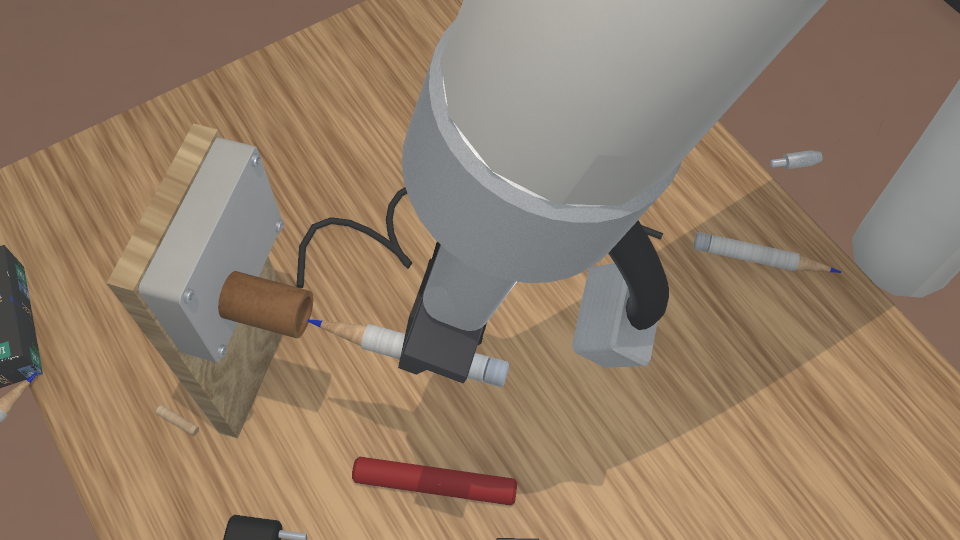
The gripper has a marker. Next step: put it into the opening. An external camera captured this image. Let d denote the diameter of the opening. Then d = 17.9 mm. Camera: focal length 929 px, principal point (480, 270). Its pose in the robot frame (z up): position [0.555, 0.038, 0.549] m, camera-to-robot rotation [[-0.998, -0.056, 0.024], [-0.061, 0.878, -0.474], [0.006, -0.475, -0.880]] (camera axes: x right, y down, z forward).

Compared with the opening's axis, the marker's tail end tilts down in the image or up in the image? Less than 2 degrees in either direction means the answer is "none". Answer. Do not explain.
none

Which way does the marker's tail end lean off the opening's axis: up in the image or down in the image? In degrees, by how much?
0 degrees

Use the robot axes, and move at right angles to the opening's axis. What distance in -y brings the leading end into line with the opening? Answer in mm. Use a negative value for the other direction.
2.5

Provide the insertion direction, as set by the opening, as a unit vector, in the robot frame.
[0.98, -0.22, 0.00]

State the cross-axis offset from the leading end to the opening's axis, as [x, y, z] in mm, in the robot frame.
[-0.6, -2.5, -0.8]

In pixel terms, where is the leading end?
(307, 320)

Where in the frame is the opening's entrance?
(303, 314)

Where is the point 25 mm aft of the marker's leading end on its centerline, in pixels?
(357, 334)

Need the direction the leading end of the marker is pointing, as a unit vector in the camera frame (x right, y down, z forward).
[-0.96, -0.25, 0.13]

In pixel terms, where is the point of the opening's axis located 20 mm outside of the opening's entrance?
(343, 325)

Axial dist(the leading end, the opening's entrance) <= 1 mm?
No

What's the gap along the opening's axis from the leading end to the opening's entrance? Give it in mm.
3.1 mm

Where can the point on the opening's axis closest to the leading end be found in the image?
(309, 316)

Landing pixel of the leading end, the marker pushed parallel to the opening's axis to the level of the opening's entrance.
(301, 318)
